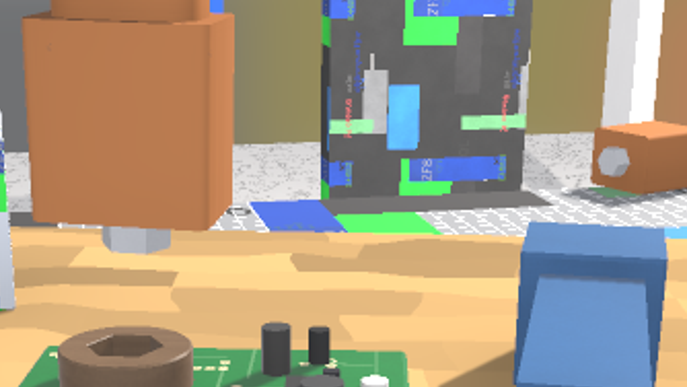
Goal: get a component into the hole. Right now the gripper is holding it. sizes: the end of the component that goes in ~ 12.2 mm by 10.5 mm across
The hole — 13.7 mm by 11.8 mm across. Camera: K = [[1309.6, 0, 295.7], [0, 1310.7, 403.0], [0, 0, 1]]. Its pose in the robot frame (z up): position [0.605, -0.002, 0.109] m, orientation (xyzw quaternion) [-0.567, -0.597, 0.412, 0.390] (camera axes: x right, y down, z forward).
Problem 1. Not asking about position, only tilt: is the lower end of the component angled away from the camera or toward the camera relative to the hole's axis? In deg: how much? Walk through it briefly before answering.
If it were straight, the component would be seen about 76° from end-on
It's seen about 76° from end-on
Its upper end leans 76 - 76 = 0°
Answer: 0°
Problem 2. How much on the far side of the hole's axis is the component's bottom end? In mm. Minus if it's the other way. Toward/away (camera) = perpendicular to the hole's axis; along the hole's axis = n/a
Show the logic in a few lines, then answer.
Lower end at (136, 246), hole at (125, 345)
Gap along the axis ≈ 18.0 mm
Pushed straight in, it lands at (141, 345)
Its miss has a component of 0.8 px toward the camera
Scale that way ≈ 1.76 px/mm
Offset = 0.8 / 1.76 = 0.5 mm
Answer: -0.5
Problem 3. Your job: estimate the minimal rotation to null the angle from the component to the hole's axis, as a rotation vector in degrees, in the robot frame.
[1, 0, 0]
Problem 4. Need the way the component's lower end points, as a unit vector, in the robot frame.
[0.00, -0.03, -1.00]
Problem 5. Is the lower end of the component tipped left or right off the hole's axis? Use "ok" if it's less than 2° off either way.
ok
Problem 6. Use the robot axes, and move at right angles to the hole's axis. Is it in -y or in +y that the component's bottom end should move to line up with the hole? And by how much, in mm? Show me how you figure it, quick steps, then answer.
Move right ≈ -2.8 mm, along [-0.18, 0.98, 0.00]
Move away from the camera ≈ 0.5 mm, along [-0.98, -0.18, 0.00]
y: -2.8 × 0.98 + 0.5 × -0.18 = -2.8 mm
Answer: -y, 2.8 mm
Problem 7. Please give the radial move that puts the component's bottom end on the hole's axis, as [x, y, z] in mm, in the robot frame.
[0.0, -2.8, 0.0]
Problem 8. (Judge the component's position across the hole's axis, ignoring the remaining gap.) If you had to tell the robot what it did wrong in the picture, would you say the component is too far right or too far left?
I'd say it's too far right.
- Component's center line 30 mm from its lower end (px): (132, 67)
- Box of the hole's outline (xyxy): [88, 335, 161, 356]
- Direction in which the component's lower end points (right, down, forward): [-0.02, 0.93, 0.36]
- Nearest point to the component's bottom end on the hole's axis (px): (120, 246)
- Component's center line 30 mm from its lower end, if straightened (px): (128, 67)
